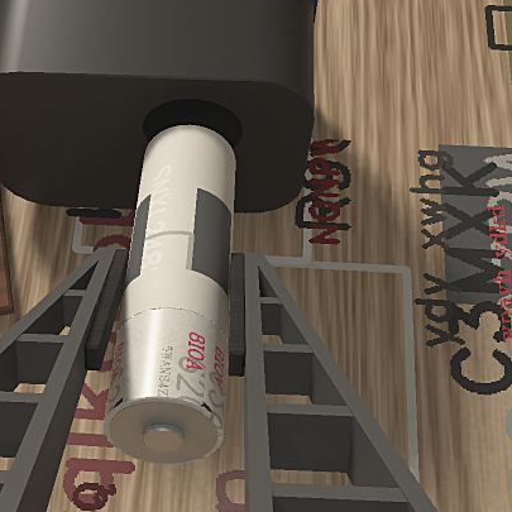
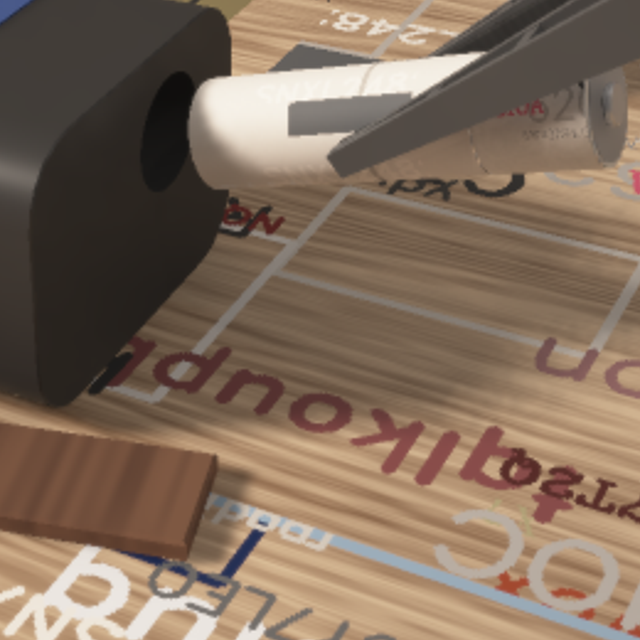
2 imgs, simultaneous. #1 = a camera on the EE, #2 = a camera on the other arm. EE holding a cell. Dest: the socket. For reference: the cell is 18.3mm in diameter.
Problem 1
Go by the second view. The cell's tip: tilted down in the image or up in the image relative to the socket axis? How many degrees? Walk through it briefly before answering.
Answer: Tip at (215, 134)
50 mm back along its center line: (508, 112)
If it were straight, that would be at (514, 201)
The difference has a component of 84.4 px up in the image
At about 6.73 px/mm, that's 84.4 / 6.73 = 12.5 mm
Its rear end leans asin(12.5 / 50) = 14° that way, so its tip points down in the image
Answer: 14 degrees down
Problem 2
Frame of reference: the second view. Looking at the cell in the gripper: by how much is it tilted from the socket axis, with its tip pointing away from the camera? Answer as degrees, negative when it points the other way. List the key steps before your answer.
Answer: If it were straight, the cell would be seen about 68° from end-on
It's seen about 59° from end-on
Its rear end leans 68 - 59 = 9° toward the camera, so its tip points away from the camera
Answer: 9
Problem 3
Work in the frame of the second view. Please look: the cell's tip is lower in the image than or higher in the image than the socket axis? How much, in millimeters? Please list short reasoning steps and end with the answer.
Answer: Tip at (215, 134), socket at (169, 132)
Gap along the axis ≈ 8.6 mm
Pushed straight in, it lands at (169, 123)
Its miss has a component of 8.0 px up in the image
Scale that way ≈ 6.03 px/mm
Offset = 8.0 / 6.03 = 1.3 mm
Answer: 1.3 mm higher
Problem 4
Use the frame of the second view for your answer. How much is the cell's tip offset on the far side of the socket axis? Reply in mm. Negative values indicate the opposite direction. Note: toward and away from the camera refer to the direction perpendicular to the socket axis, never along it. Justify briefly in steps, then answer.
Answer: The second view: tip at (215, 134), socket at (169, 132)
The first view: tip at (190, 161), socket at (192, 130)
Let g be the gap along the axis, d the offset away from the second view's camera, and s the offset downward in the second view
s ≈ -1.3 mm
In the second view it looks 7.5 mm out along the axis: 0.92 g + 0.4 d = 7.5
In the first view it looks -0.1 mm across the axis (right is positive): 0.88 d - 0.47 s = -0.1
Solving: g = 8.5 mm, d = -0.8 mm
Answer: -0.8
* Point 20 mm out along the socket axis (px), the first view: (187, 214)
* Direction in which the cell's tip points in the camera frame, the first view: [0.06, -0.74, 0.67]
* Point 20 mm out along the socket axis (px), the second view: (279, 157)
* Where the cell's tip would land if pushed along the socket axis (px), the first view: (192, 125)
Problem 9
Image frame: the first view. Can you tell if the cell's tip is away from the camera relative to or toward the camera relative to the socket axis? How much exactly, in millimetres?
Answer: 1.6 mm toward
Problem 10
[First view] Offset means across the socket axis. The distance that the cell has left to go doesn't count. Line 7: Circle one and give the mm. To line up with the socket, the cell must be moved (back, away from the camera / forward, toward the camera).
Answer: Back, away from the camera, 1.6 mm
